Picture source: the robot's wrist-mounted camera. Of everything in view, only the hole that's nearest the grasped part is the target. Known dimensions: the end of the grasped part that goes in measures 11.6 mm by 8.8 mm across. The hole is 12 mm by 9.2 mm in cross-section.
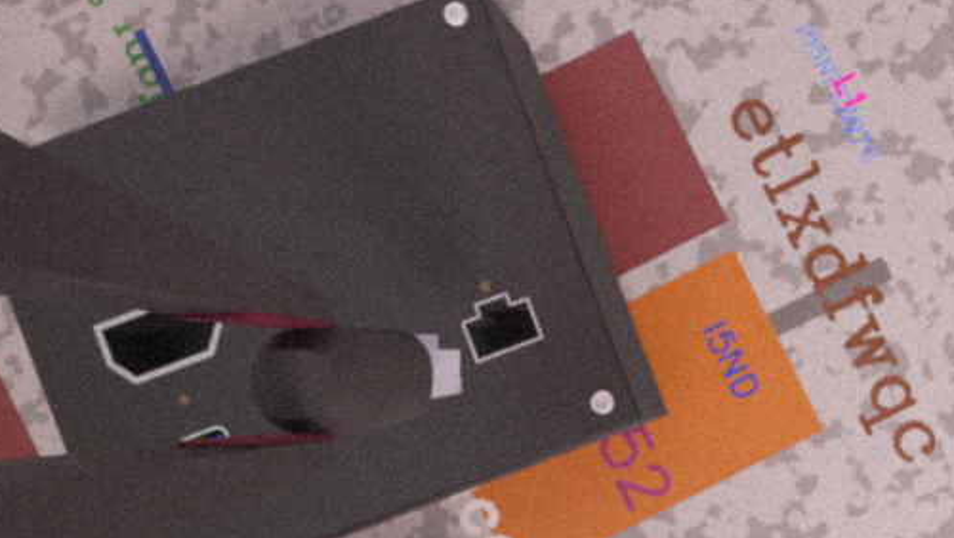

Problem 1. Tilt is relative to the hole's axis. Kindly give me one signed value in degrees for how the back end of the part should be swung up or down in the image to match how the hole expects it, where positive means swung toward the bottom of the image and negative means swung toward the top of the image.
-3°
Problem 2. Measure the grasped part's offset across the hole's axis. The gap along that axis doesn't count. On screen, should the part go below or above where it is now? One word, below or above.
above
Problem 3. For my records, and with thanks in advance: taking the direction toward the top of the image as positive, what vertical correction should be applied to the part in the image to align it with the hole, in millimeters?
+8 mm
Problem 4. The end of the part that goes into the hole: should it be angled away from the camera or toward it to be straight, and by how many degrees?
Toward the camera, 2°
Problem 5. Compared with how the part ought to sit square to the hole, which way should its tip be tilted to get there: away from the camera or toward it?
Toward it
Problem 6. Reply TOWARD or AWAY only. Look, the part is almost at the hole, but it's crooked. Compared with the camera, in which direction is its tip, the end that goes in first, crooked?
AWAY
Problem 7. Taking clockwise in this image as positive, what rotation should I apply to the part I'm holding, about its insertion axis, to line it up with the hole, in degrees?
-21°
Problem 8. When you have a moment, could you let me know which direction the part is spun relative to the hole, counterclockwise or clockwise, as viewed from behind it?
Clockwise
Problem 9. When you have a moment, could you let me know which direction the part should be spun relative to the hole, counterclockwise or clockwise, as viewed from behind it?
Counterclockwise
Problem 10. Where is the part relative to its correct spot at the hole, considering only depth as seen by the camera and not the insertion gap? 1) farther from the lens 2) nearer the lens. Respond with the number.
1
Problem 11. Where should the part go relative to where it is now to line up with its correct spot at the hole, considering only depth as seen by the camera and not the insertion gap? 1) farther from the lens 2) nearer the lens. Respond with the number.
2
